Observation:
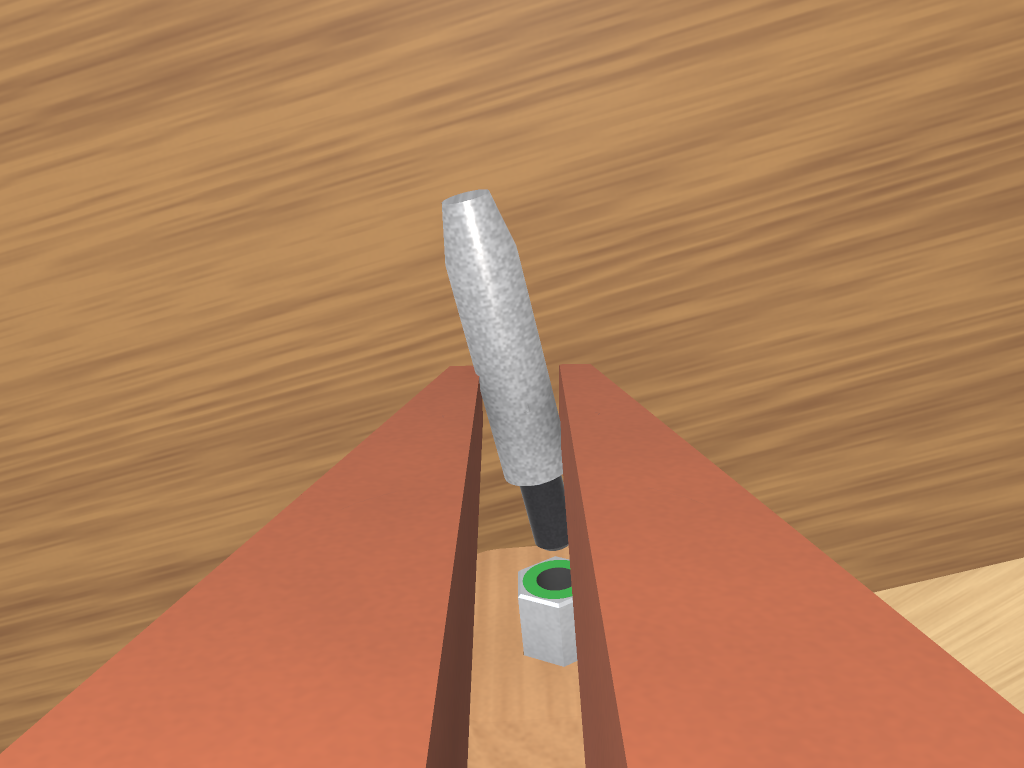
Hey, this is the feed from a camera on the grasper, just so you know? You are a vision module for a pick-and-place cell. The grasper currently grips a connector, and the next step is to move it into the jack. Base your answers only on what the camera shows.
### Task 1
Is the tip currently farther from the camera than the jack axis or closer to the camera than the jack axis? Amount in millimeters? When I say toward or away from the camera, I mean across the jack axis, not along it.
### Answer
5.7 mm closer

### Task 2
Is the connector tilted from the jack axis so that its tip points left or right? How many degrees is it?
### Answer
9 degrees right

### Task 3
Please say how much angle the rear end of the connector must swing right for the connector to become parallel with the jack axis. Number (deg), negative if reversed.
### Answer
9

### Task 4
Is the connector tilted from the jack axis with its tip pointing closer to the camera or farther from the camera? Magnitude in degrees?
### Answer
1 degree closer
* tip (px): (556, 542)
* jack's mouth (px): (556, 579)
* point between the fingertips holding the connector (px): (520, 391)
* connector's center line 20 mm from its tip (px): (520, 405)
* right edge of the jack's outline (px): (577, 577)
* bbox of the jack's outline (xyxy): [536, 567, 577, 590]
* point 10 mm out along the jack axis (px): (551, 516)
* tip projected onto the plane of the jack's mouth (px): (562, 602)
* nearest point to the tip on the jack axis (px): (551, 520)
